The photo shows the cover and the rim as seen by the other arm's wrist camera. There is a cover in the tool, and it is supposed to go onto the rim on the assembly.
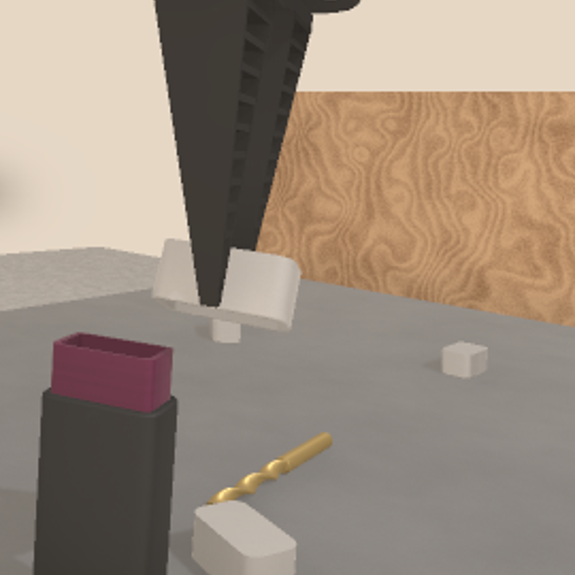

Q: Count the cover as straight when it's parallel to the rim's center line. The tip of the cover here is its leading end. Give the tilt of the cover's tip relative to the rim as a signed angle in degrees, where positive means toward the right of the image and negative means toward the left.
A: -9°
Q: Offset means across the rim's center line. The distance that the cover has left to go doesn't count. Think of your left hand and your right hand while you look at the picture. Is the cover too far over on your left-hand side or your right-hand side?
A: It's too far over on the right-hand side.
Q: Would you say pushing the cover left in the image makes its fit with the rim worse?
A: No
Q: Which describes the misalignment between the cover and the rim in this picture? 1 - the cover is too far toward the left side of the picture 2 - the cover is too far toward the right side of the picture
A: 2
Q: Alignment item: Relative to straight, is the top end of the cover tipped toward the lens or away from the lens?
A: The top end is tipped 20° away from the lens.
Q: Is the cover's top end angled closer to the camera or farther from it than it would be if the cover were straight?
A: It's angled farther from the camera.
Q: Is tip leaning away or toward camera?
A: toward
